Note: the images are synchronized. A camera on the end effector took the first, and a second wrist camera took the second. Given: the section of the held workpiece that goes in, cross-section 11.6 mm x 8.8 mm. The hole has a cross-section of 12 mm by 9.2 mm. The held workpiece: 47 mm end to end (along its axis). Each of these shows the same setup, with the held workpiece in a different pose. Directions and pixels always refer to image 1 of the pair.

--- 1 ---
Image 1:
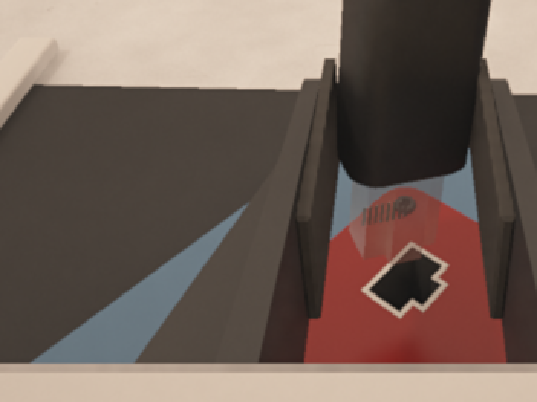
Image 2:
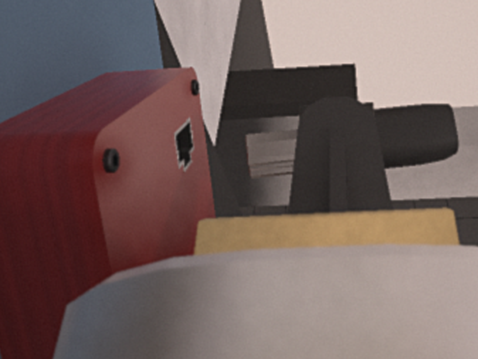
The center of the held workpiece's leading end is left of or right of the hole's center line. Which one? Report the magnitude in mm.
left, 2.3 mm
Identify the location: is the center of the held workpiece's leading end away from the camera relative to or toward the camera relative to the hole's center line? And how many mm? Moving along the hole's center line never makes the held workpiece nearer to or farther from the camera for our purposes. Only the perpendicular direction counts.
toward, 5.6 mm
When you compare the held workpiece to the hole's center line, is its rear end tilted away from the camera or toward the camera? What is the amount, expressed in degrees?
away, 6.7°

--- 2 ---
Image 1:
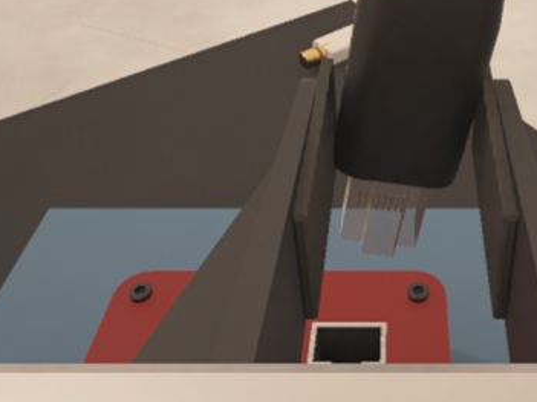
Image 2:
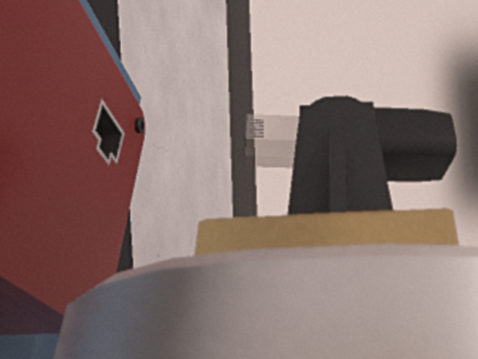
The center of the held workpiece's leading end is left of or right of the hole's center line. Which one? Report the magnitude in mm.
right, 6.1 mm
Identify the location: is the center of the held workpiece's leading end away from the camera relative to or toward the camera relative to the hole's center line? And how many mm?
toward, 0.7 mm

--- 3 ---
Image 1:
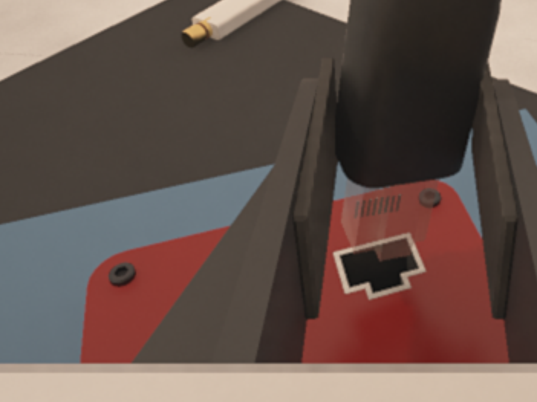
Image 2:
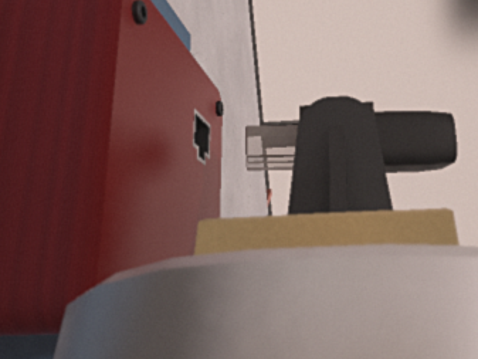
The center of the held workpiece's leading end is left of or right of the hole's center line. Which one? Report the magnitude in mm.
right, 0.8 mm
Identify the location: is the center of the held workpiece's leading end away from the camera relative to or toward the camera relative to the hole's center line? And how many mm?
toward, 3.0 mm
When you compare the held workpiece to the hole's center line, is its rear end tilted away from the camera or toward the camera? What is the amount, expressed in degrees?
away, 2.8°

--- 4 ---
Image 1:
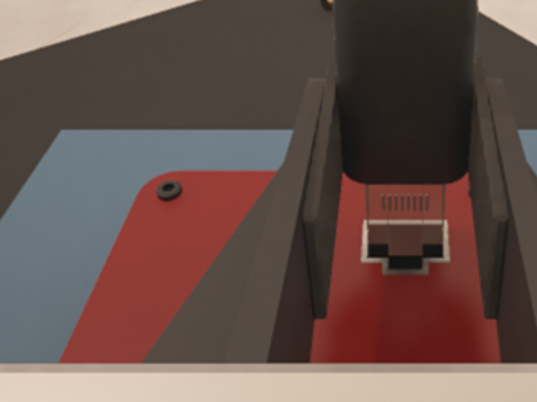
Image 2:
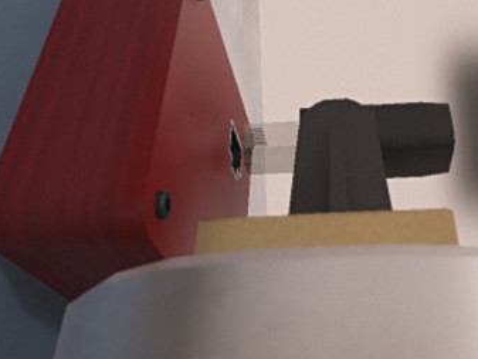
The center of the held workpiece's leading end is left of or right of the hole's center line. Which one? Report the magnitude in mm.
0.0 mm
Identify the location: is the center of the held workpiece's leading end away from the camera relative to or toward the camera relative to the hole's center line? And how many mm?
0.0 mm
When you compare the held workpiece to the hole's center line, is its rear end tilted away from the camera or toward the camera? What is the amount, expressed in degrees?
0.0°

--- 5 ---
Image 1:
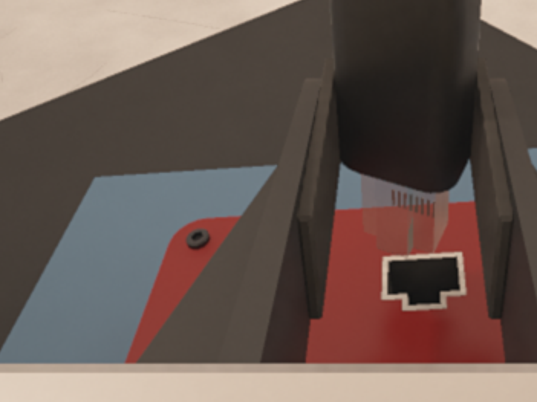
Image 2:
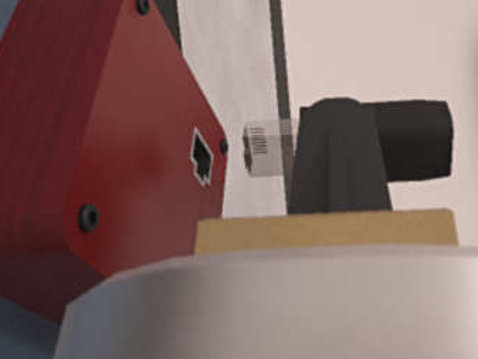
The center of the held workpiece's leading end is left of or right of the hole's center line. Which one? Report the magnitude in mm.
left, 2.0 mm
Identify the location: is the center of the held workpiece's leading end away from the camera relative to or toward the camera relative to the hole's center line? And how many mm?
toward, 0.3 mm
